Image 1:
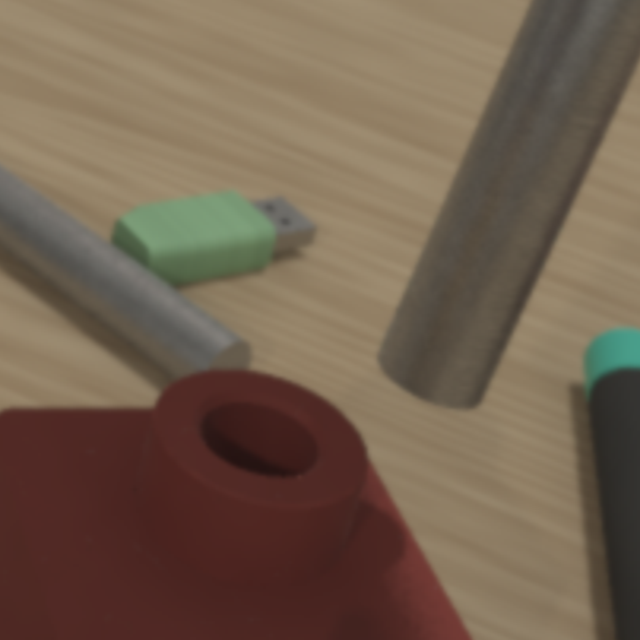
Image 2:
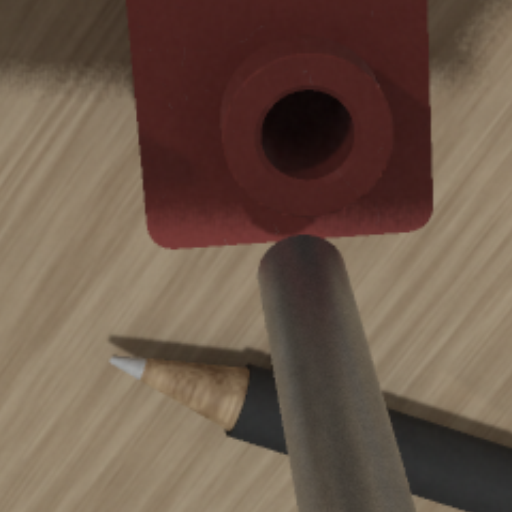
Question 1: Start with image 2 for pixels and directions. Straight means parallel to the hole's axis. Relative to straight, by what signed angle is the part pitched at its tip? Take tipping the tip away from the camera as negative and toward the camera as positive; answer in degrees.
+9°
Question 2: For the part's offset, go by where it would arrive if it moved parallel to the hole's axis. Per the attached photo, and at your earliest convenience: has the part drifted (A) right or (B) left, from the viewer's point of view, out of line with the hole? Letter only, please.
B
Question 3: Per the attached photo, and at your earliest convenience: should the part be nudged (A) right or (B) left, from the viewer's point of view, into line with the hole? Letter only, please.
A
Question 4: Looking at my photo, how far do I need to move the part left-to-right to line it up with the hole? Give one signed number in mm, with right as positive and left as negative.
+5.4 mm
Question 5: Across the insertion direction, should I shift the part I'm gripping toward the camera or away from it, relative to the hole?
I should shift it toward the camera.
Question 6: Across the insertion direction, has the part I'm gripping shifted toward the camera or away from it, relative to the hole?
It has shifted away from the camera.
